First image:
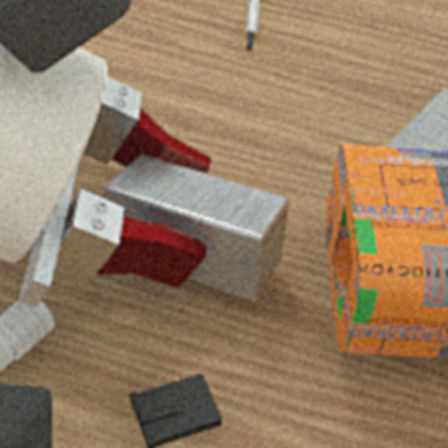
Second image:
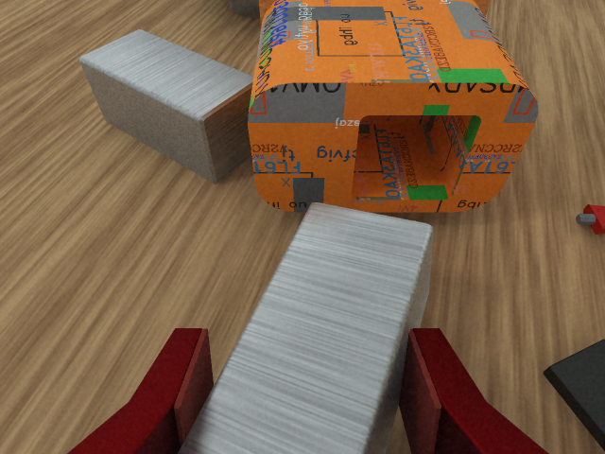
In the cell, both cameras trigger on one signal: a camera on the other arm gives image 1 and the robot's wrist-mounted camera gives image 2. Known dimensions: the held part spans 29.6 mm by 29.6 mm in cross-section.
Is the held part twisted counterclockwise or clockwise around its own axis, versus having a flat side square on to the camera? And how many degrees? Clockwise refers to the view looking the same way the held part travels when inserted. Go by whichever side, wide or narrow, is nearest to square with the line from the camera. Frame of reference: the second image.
Counterclockwise, 15°

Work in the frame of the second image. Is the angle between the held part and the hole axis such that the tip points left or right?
Right

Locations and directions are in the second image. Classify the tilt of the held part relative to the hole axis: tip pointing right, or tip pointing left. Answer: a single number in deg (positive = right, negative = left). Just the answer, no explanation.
23

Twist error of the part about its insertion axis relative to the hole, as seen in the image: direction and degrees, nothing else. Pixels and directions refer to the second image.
counterclockwise 10°

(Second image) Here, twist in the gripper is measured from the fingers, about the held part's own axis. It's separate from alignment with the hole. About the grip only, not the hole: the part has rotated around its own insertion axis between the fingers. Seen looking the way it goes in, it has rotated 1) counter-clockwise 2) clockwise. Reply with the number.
1

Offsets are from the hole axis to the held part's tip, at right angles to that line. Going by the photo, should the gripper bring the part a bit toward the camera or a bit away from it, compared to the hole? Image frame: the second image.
A bit toward the camera, 5.0 mm.

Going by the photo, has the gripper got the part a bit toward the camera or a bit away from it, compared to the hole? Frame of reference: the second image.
A bit away from the camera, 5.0 mm.

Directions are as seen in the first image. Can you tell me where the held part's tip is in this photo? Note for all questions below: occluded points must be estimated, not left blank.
(273,250)

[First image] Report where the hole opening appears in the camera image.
(341,261)

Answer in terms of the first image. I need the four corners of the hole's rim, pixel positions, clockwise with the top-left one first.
(344,200), (353,265), (338,323), (331,259)

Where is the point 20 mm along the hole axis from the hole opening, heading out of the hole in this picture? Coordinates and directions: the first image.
(285,258)

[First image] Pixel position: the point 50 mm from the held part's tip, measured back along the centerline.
(154,211)

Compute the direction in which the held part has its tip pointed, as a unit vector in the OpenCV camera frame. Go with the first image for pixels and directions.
[0.91, 0.27, -0.31]

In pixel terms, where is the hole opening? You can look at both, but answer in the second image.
(410,161)

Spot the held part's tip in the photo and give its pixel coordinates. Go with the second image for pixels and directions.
(373,248)

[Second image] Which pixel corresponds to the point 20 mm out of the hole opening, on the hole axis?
(423,216)

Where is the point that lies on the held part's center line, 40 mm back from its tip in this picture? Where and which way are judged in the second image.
(313,401)

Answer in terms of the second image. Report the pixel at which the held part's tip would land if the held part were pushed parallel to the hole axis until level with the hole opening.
(364,183)

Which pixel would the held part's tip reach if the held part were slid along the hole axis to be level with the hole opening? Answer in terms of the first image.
(335,253)

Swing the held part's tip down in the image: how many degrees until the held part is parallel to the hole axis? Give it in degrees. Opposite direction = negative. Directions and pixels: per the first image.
-14

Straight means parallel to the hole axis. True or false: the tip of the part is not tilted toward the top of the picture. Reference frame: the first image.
True
